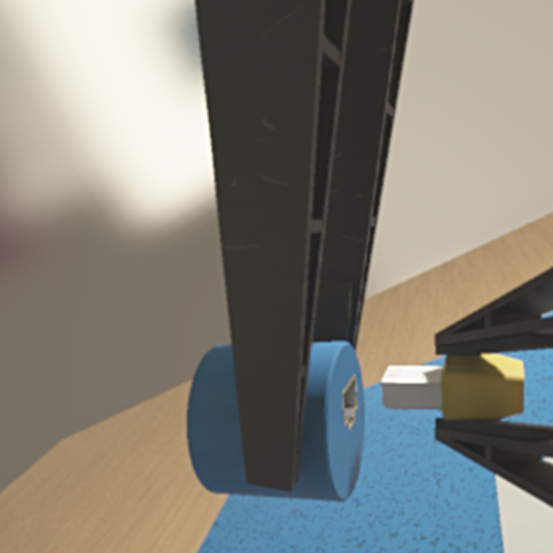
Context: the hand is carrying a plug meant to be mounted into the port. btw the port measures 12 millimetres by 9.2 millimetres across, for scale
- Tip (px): (385, 385)
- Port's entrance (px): (350, 399)
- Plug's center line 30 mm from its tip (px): (506, 386)
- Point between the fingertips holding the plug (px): (451, 386)
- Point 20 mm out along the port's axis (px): (433, 400)

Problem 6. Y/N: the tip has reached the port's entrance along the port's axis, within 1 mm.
No
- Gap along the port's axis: 6.4 mm
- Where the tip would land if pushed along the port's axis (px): (361, 385)

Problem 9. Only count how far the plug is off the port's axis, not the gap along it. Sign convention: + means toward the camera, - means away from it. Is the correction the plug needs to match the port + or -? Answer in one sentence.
The correction is +.

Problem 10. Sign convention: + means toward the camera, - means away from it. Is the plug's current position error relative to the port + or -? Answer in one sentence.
The error is -.

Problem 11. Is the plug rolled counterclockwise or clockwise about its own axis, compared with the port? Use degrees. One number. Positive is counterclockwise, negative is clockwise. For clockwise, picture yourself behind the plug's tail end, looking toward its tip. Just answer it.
2.7

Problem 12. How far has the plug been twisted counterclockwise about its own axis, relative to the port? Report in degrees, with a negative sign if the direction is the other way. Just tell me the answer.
2.7

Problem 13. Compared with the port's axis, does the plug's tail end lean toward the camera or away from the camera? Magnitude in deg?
0.0°
